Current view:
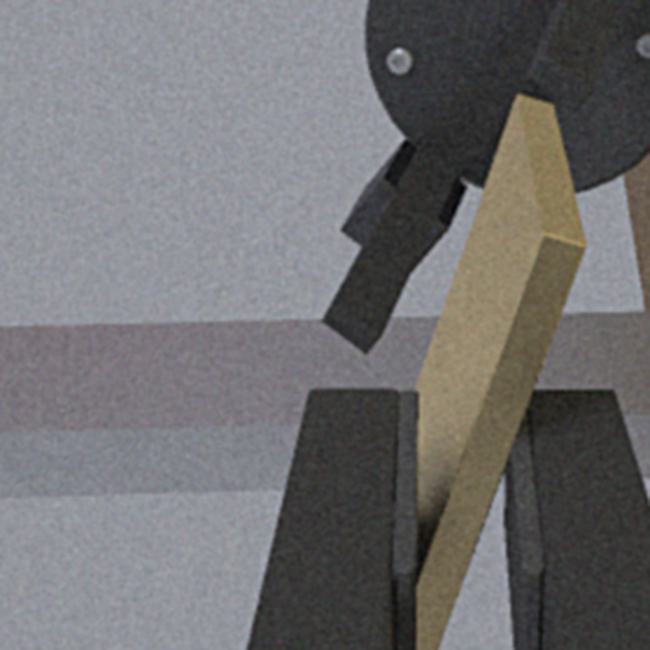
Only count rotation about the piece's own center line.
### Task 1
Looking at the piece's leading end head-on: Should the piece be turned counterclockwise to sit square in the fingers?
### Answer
no

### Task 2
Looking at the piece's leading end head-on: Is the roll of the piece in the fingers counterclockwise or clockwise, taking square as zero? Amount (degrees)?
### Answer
counterclockwise, 17 degrees
